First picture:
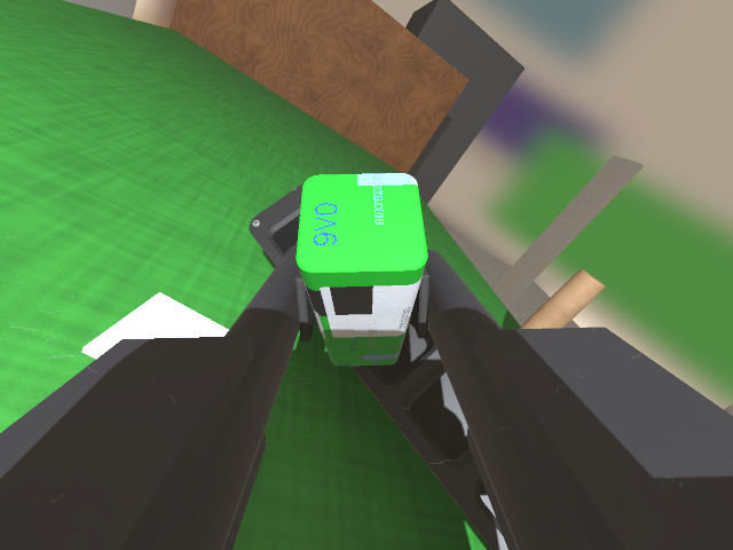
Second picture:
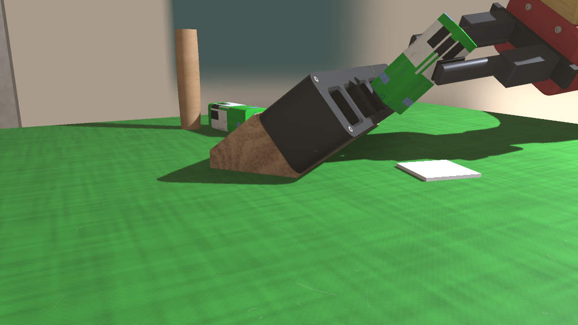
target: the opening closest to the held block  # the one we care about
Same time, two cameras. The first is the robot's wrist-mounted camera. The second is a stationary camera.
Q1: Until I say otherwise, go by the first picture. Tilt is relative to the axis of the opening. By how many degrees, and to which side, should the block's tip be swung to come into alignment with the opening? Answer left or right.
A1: 8 degrees, right

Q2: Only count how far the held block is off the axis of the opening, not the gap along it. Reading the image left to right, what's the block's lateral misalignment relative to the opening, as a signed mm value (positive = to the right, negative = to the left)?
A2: -10.6 mm
